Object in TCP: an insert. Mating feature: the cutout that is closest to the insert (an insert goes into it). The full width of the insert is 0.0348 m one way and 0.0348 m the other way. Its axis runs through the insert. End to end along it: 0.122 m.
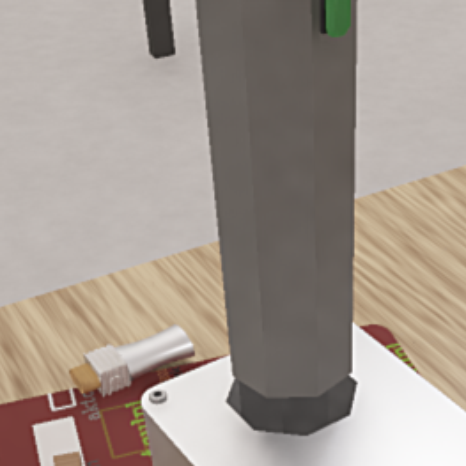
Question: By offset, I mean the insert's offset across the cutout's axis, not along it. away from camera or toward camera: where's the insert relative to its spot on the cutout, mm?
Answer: away from camera, 6.8 mm
